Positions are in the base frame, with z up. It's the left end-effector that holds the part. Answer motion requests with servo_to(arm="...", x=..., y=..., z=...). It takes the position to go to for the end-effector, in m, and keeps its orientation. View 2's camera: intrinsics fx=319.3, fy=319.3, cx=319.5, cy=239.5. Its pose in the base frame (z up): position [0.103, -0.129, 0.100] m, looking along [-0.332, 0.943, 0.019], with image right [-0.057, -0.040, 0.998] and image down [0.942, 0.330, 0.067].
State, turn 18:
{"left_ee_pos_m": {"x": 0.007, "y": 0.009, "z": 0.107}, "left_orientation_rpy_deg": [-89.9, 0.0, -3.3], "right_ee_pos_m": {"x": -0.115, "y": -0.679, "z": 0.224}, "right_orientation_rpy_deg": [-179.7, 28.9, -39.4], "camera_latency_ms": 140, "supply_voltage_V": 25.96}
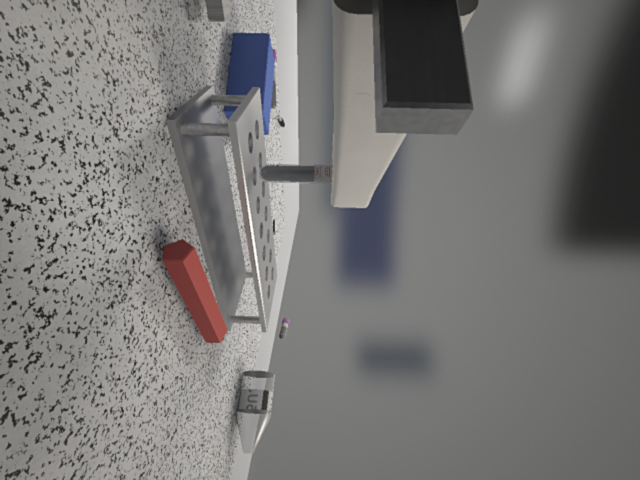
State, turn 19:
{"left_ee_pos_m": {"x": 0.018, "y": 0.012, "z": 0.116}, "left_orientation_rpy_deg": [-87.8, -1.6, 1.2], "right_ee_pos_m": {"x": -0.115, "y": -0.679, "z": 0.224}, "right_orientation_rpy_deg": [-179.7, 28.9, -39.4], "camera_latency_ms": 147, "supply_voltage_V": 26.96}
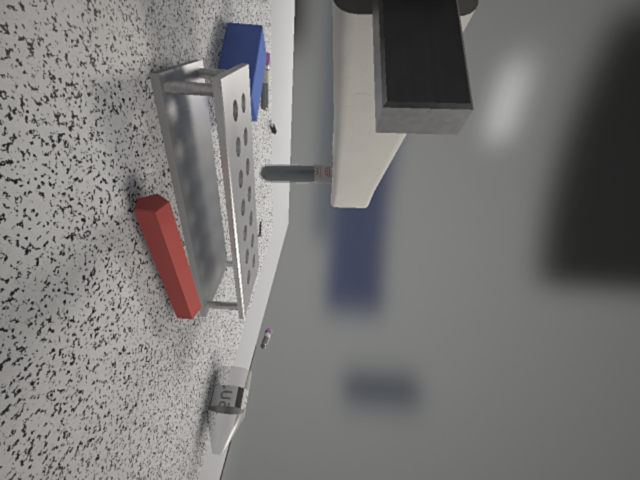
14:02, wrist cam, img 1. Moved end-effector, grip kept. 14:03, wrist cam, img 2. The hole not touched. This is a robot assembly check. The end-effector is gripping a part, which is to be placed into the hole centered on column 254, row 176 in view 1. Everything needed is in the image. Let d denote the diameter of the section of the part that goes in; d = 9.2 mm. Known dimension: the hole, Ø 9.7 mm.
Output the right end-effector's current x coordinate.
-0.115

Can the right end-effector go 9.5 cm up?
servo_to(arm="right", x=-0.115, y=-0.679, z=0.319)
